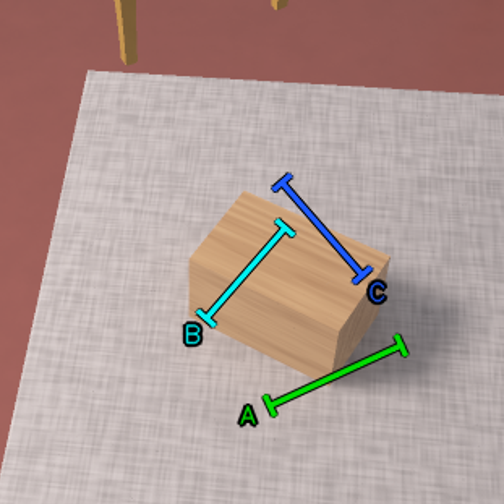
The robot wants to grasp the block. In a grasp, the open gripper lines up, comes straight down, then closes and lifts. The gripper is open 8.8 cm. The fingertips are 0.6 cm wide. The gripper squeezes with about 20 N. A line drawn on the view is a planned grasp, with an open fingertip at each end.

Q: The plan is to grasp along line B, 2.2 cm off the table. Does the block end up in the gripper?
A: Yes.
